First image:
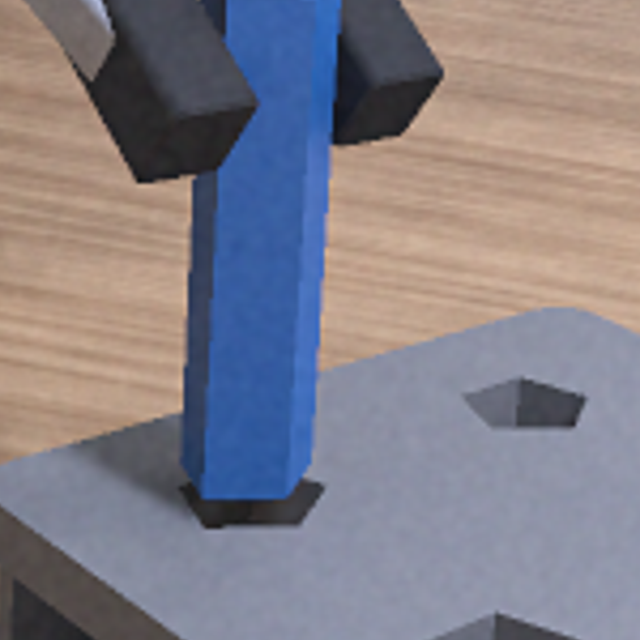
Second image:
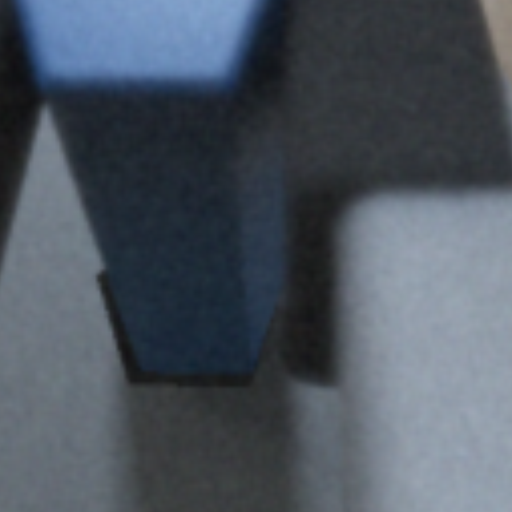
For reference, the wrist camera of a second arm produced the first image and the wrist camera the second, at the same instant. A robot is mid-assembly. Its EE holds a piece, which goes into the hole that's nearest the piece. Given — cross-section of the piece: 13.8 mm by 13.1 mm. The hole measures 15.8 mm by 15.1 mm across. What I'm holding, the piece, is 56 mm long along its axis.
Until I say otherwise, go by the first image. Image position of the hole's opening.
[252, 497]
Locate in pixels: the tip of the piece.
[245, 476]
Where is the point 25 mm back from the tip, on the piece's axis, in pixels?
[257, 259]
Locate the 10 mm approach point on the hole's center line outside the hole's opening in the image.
[257, 412]
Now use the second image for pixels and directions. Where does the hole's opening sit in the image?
[191, 306]
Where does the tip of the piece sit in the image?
[198, 302]
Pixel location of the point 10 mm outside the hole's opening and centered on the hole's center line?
[183, 270]
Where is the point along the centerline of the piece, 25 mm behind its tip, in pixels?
[179, 196]
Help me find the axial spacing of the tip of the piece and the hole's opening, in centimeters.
0.25
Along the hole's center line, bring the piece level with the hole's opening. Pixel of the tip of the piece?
[200, 311]
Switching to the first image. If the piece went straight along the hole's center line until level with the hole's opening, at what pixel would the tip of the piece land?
[244, 497]
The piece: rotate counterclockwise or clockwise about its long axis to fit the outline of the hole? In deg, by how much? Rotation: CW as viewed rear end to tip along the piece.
0°
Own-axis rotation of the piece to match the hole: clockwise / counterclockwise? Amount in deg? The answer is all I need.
0°
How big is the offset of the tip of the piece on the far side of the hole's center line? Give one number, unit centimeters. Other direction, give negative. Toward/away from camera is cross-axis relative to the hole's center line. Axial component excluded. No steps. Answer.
-0.01
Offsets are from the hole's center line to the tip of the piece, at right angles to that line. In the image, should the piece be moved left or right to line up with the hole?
Right
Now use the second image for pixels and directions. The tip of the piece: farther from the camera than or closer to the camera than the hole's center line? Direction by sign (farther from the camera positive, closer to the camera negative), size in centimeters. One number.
-0.06
